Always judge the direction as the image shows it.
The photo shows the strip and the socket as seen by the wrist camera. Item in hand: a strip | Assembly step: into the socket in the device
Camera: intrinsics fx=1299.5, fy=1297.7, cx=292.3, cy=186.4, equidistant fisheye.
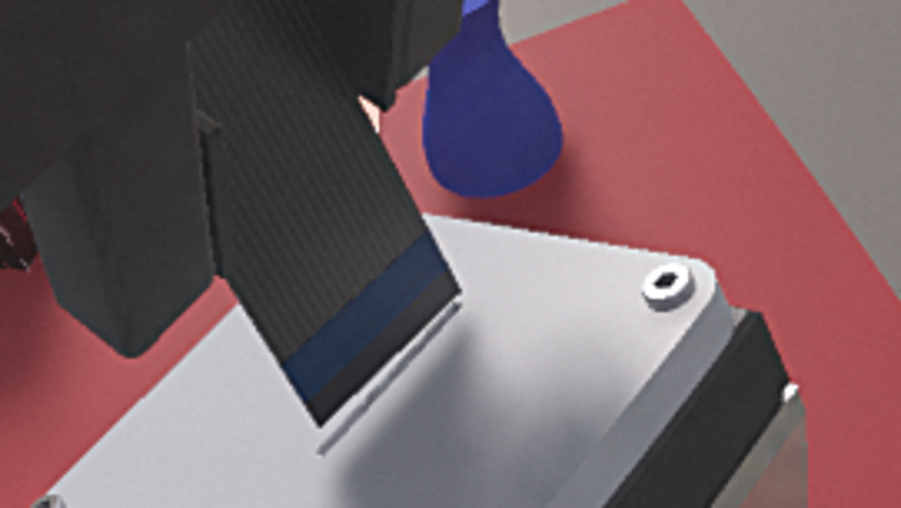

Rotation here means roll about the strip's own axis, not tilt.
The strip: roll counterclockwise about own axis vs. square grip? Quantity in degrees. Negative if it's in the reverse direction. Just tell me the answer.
-3
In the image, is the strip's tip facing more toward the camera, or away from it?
Away
